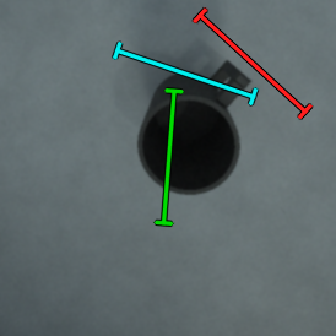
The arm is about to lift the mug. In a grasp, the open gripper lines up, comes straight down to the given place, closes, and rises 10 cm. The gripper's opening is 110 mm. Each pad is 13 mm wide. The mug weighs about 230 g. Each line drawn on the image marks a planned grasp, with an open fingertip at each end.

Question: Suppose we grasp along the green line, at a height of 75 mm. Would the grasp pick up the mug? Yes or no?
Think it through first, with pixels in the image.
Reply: Open fingertips: (163, 222) and (174, 91)
Way in: a finger hits the mug at (171, 97).
Answer: No
